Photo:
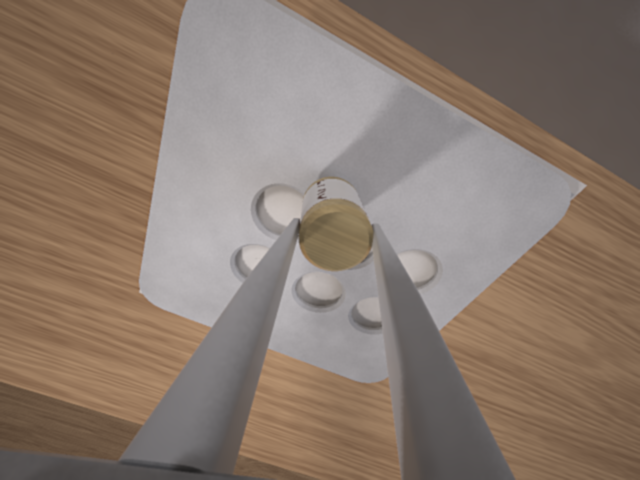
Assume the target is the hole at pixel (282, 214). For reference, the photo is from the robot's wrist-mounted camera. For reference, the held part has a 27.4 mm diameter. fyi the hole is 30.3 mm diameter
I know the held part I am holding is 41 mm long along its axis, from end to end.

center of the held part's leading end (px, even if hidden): (330, 203)
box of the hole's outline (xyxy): [254, 187, 310, 238]
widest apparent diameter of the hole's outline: 57 px
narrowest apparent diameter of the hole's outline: 50 px
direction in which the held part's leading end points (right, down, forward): [-0.02, -0.46, 0.89]
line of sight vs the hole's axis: 29 deg
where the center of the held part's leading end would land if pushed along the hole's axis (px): (331, 198)
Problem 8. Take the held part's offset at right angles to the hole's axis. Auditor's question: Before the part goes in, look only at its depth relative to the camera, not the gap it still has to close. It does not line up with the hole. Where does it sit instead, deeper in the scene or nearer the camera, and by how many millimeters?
Nearer the camera, 16.6 mm
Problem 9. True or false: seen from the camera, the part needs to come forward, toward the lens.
False
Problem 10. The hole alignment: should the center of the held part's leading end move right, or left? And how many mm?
left, 21.9 mm
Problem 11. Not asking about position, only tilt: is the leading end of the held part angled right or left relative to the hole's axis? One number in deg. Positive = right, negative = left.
-4
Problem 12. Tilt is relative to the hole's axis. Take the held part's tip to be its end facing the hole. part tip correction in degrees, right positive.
4
